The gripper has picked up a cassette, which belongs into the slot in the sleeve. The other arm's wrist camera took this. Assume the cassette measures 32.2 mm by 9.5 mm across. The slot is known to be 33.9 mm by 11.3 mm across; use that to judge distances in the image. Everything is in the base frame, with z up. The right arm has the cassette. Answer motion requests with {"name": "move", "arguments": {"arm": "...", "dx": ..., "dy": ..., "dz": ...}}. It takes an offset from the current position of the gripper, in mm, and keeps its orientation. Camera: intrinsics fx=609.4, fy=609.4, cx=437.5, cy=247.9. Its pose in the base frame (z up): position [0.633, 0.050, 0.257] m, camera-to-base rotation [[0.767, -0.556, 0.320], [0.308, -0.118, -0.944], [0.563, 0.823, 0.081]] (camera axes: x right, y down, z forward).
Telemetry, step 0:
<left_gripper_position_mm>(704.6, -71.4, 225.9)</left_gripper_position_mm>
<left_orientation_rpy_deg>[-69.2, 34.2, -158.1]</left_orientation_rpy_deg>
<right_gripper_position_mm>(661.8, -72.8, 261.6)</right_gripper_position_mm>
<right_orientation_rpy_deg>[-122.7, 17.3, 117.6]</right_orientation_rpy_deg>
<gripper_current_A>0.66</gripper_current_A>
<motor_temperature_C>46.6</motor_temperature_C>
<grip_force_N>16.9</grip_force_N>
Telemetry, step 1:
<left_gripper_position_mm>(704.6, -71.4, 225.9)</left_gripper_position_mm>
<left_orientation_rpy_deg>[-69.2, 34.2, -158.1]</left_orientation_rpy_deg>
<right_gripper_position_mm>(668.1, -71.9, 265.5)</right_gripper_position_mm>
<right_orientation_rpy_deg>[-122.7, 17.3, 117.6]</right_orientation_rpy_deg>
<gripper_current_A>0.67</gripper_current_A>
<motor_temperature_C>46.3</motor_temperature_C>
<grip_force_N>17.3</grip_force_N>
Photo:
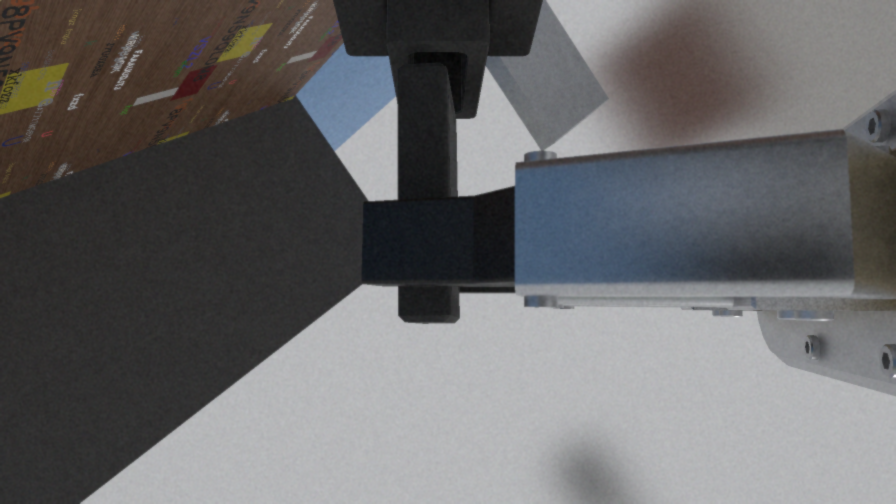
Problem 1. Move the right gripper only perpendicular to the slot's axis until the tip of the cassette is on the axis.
{"name": "move", "arguments": {"arm": "right", "dx": 2.0, "dy": -1.9, "dz": 1.4}}
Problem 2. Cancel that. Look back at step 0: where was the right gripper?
(661.8, -72.8, 261.6)
